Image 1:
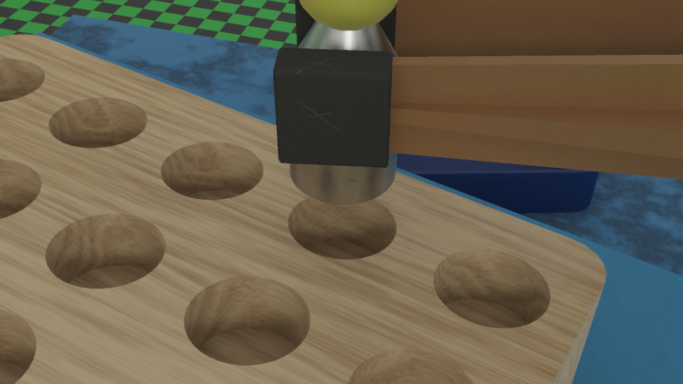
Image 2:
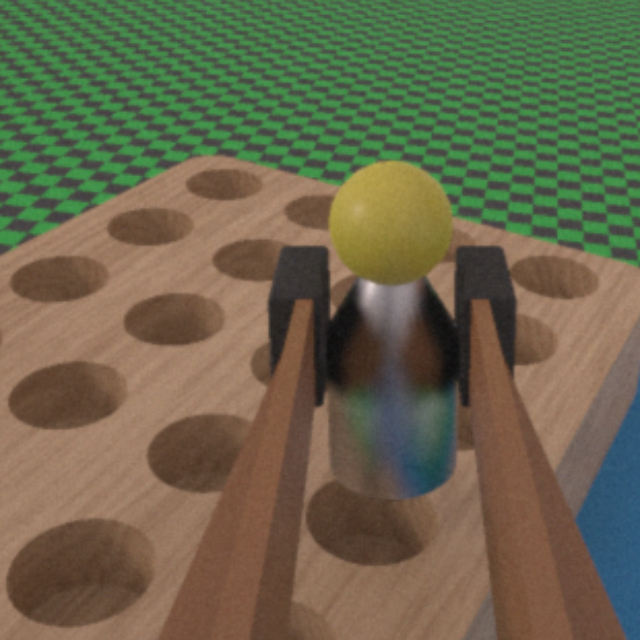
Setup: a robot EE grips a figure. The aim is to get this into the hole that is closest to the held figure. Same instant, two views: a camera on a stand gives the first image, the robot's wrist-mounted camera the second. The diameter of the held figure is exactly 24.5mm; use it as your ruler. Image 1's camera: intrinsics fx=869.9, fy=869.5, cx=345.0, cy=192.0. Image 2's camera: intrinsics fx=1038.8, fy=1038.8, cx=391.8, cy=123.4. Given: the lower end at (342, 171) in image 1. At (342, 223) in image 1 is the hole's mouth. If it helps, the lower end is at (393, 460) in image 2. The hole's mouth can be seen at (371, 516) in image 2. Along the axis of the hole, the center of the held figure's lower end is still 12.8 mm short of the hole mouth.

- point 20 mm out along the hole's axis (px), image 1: (348, 153)
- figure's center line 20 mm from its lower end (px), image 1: (344, 99)
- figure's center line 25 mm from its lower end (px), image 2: (392, 345)
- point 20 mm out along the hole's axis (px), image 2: (378, 431)
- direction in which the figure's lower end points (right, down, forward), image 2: [0.01, 0.95, 0.31]
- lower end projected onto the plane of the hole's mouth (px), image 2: (388, 513)
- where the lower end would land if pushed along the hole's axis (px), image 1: (339, 215)

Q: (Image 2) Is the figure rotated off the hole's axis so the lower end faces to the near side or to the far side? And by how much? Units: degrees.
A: near side, 2.0 degrees

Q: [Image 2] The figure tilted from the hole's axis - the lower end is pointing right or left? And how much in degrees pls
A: right, 4.3 degrees

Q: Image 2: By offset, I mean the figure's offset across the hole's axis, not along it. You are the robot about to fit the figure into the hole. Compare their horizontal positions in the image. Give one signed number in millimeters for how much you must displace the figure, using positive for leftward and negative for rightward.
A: +3.3 mm

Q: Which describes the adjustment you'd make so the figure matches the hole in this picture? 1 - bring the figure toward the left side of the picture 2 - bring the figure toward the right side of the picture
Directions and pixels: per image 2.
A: 1

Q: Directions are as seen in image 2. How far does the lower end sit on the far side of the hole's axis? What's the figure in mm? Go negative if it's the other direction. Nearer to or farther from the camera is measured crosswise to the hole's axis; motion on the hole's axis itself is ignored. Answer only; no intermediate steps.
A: +1.2

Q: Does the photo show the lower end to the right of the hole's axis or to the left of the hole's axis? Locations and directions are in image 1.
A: left

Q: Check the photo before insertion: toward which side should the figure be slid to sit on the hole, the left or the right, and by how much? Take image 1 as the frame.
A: The right, 1.0 mm

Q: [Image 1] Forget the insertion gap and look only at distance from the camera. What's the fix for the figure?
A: Move it toward the camera.
